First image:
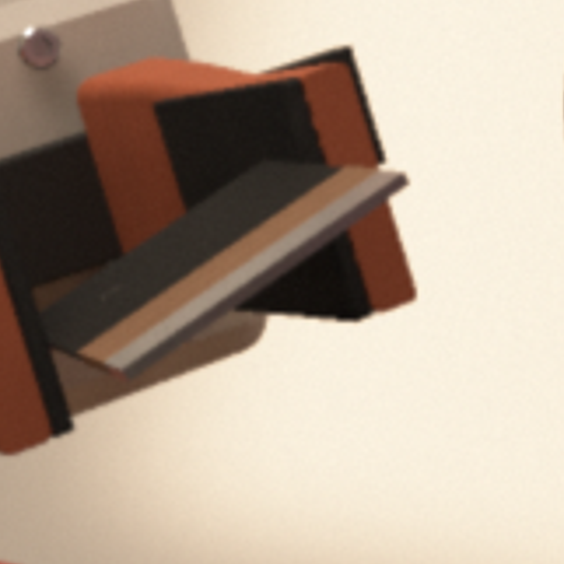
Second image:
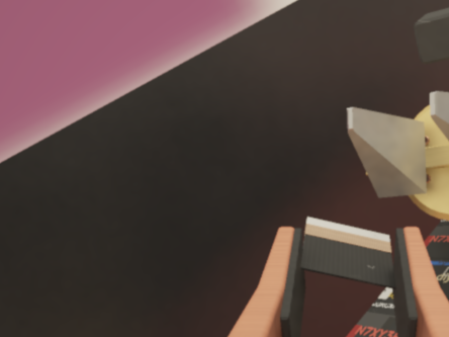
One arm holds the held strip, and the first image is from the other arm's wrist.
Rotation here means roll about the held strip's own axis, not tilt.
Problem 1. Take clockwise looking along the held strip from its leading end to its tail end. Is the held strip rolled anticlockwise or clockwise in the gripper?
Anticlockwise

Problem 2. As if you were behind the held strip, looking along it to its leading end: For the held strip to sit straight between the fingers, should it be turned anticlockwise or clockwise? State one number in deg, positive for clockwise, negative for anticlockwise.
-15

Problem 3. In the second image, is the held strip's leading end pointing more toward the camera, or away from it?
Away

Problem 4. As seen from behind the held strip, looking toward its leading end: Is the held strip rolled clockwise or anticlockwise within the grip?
Clockwise

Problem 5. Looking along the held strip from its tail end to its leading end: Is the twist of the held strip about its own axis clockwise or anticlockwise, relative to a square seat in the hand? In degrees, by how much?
Clockwise, 15°

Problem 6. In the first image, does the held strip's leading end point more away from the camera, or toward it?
Toward
